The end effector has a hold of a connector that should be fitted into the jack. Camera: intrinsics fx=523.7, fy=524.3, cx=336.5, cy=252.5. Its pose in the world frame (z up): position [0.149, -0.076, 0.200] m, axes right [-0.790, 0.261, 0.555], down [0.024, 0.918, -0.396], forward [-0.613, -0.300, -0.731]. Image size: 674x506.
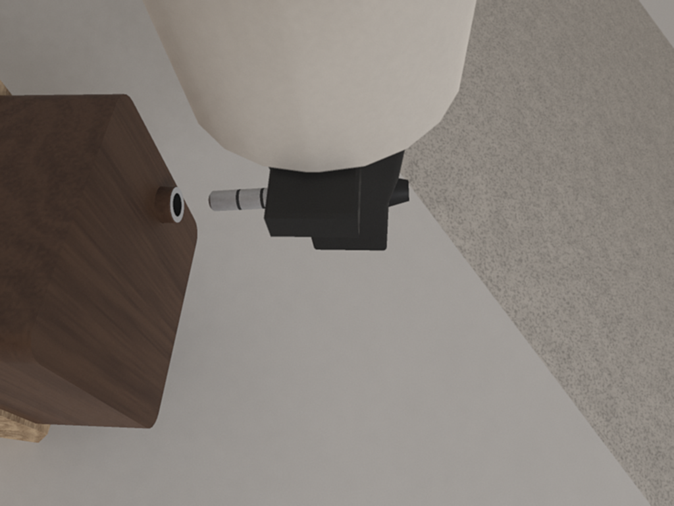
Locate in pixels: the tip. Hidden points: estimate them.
(211,201)

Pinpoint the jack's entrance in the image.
(177,204)

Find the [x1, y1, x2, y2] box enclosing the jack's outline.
[172, 192, 181, 216]

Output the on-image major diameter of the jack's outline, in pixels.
24 px

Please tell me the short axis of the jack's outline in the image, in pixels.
9 px

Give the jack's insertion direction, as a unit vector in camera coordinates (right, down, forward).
[-1.00, -0.01, 0.08]

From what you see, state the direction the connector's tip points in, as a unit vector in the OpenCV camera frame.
[-0.99, 0.04, 0.13]

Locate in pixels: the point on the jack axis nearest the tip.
(200,204)

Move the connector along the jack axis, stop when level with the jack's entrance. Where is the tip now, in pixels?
(189,201)

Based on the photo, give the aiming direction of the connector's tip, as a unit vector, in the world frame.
[0.70, -0.26, -0.66]

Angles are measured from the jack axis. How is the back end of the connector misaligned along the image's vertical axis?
Tilted up

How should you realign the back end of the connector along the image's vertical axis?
Tilt it down

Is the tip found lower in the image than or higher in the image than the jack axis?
Higher

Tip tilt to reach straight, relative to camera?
2° toward the camera.

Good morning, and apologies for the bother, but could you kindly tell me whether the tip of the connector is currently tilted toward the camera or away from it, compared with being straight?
Away

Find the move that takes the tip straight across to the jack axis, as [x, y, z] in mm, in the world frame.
[6.6, 4.5, 5.7]

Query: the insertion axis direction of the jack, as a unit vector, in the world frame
[0.74, -0.30, -0.61]

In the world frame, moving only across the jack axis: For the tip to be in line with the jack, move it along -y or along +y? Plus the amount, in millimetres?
+y, 4.5 mm

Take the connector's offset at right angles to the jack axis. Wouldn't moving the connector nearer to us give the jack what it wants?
Yes

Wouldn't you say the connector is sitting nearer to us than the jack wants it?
No

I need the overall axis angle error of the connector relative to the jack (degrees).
4°

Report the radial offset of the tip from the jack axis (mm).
9.8 mm
